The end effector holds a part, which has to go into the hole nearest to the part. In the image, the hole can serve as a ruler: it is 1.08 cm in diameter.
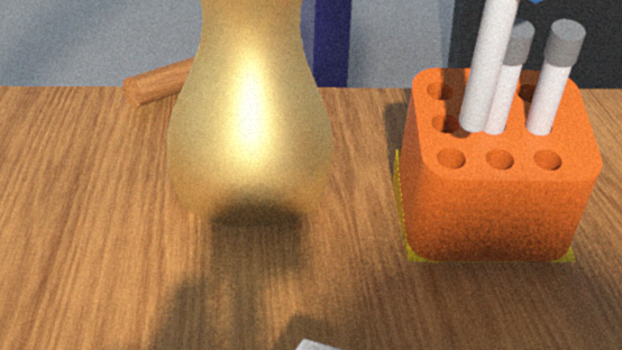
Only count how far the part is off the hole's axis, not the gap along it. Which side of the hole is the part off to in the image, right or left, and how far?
Right, 4.5 mm
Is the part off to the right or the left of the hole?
It's off to the right.
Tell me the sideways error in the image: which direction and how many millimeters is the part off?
Right, 4.5 mm
